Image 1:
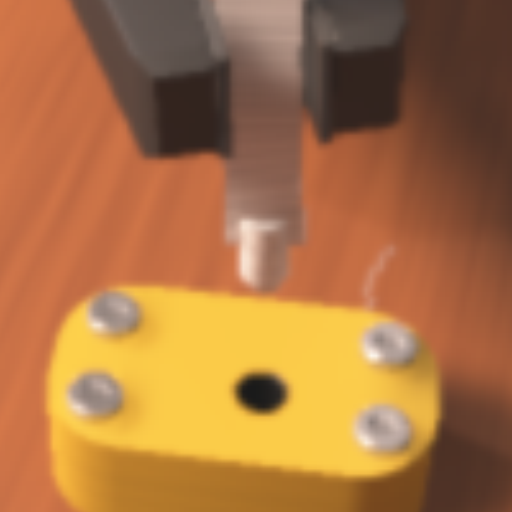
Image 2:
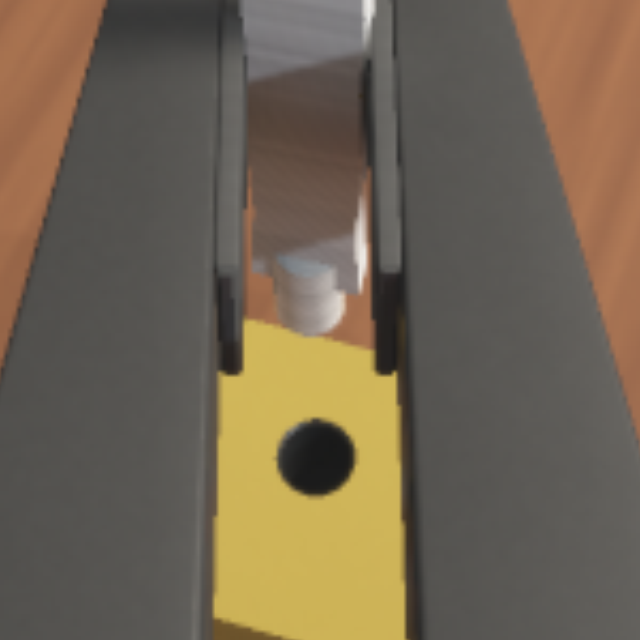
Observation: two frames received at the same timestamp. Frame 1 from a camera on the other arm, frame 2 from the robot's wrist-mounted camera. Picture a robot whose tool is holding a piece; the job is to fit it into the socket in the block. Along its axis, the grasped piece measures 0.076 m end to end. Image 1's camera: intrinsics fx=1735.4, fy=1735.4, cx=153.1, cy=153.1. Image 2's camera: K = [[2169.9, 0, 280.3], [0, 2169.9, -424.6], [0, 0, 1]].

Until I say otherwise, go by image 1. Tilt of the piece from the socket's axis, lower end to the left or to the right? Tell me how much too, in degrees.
right, 3°
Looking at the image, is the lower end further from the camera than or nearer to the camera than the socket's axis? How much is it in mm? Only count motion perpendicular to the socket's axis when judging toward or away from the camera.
nearer, 1 mm
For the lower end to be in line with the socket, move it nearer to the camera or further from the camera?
further
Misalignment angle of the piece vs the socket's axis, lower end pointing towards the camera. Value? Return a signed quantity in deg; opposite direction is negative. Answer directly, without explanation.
-1
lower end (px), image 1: (265, 282)
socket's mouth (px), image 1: (261, 392)
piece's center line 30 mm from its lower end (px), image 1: (260, 47)
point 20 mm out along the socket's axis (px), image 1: (269, 262)
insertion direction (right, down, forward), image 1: [0.00, 0.73, 0.69]
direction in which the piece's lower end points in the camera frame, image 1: [0.06, 0.72, 0.69]
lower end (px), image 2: (309, 318)
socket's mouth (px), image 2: (316, 457)
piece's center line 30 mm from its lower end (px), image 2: (307, 66)
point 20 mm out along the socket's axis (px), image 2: (300, 321)
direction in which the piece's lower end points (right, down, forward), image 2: [0.01, 0.74, 0.68]
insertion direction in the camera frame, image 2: [0.07, 0.74, 0.67]
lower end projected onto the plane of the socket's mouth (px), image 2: (322, 442)
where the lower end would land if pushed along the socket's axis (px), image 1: (258, 401)
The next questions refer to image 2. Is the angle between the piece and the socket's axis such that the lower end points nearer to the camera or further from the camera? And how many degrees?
further, 1°
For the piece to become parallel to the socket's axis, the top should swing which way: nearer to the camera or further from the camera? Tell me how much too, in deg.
further, 1°
